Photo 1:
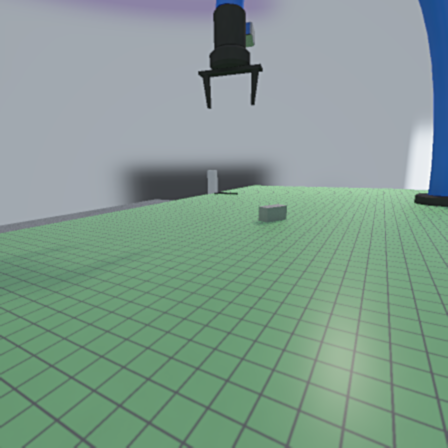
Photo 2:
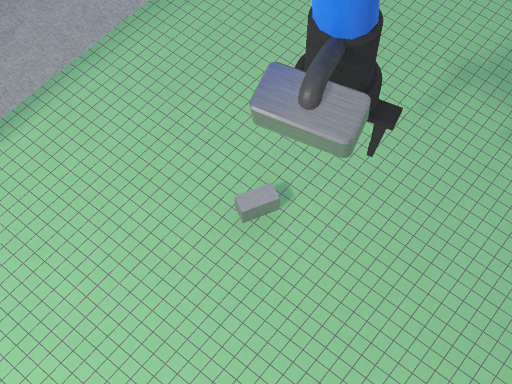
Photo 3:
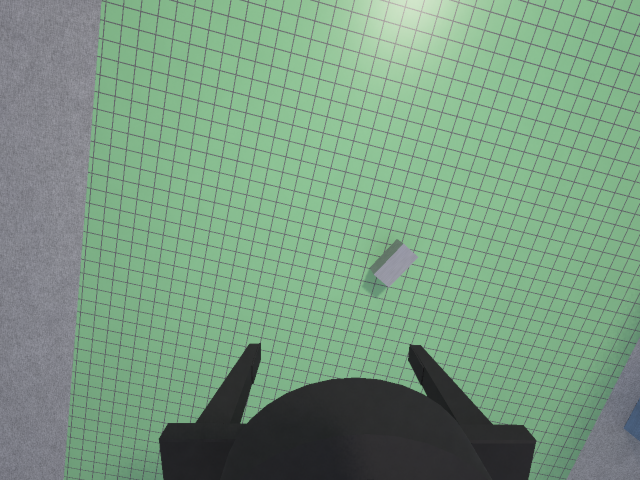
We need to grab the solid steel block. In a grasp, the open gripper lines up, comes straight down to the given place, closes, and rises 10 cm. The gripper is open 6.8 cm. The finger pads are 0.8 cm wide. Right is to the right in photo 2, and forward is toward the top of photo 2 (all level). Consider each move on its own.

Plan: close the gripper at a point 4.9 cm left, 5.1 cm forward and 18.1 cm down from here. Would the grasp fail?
Yes

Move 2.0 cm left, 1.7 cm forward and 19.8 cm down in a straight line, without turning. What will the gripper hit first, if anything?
The solid steel block

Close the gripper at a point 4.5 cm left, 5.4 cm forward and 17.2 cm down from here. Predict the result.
It slips out as the fingers close.

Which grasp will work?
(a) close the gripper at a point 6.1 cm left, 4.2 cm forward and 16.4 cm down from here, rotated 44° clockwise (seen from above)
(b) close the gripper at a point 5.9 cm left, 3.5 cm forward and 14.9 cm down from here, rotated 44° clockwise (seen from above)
(a)

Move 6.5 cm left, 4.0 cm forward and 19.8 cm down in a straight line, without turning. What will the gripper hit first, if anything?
The table

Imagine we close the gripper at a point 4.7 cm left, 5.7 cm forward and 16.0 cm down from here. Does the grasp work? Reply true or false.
false

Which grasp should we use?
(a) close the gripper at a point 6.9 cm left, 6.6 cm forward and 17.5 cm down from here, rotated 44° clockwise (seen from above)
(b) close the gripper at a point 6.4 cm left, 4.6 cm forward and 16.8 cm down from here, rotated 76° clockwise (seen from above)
(b)

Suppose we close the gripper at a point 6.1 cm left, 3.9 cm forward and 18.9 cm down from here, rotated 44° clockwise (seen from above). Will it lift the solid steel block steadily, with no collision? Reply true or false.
false

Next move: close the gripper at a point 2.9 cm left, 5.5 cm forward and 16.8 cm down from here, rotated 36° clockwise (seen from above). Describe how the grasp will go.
The fingers miss it, and close on air.
